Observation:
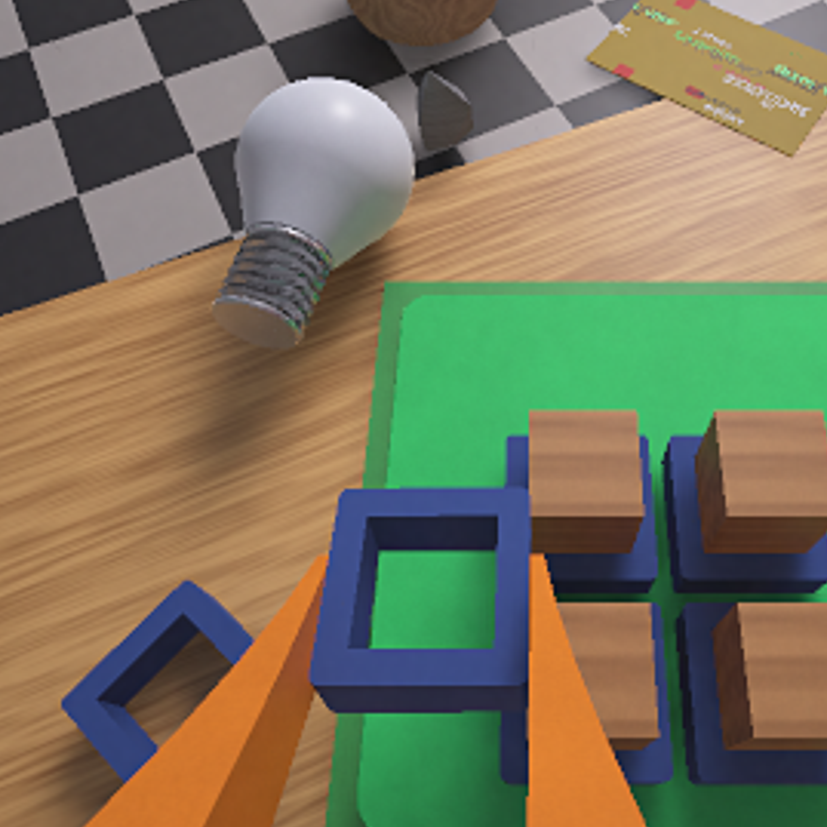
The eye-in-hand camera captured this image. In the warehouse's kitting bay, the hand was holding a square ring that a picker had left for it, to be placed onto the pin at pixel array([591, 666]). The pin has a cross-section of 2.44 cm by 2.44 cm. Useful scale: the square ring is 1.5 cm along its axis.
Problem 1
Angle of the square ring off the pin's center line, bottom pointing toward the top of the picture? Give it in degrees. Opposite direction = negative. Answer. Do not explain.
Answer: -10
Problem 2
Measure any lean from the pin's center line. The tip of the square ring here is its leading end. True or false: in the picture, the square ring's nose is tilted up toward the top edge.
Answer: False
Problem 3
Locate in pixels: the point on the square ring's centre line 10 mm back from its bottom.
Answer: (430, 590)
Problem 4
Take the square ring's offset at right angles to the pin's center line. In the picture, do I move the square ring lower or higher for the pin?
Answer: Move it lower in the picture.
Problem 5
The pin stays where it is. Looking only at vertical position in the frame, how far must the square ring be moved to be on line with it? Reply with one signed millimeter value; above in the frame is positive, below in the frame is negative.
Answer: -9.0 mm
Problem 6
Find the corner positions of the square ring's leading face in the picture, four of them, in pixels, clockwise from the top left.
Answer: (354, 525), (531, 524), (530, 712), (325, 713)
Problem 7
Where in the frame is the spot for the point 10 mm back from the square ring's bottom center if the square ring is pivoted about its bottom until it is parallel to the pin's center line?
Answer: (430, 600)
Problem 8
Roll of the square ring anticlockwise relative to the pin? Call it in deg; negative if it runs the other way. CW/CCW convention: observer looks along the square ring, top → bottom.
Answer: 0
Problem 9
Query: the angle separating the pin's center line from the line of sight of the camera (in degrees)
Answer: 9
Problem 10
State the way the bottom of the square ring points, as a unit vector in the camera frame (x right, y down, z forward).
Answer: [0.01, 0.65, 0.76]
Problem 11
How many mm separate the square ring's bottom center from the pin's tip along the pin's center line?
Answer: Hard to tell from nearly end-on: about 2 to 21 mm. A side view would settle it.
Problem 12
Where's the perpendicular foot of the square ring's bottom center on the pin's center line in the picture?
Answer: (592, 662)
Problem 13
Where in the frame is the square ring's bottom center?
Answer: (435, 612)
